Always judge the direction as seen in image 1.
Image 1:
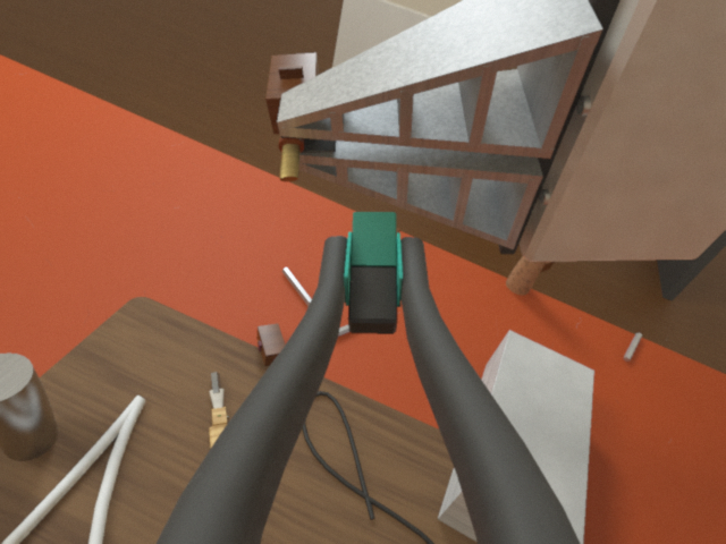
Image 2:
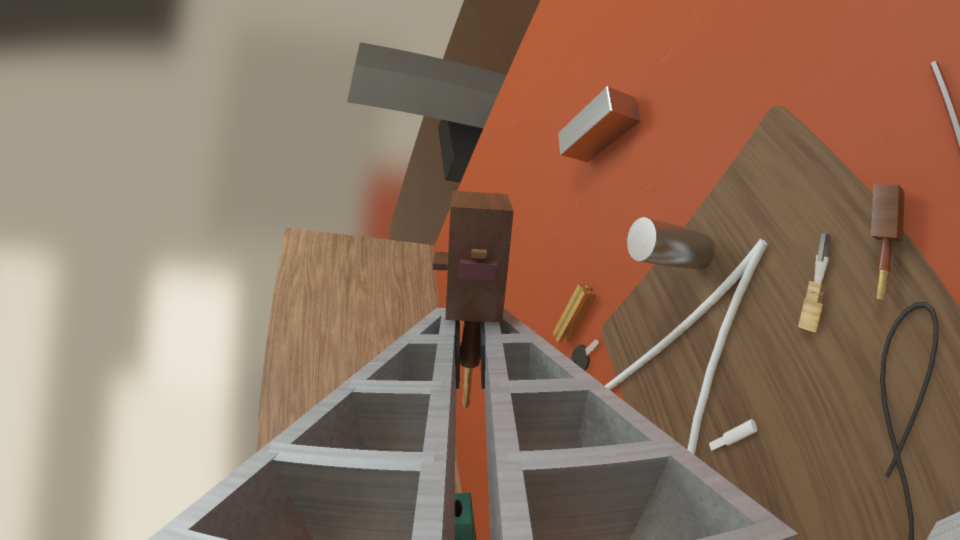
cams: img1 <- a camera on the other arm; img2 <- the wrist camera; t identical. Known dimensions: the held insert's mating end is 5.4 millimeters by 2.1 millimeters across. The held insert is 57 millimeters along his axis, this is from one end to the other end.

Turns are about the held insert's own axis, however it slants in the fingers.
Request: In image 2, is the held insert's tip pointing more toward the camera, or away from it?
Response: Away
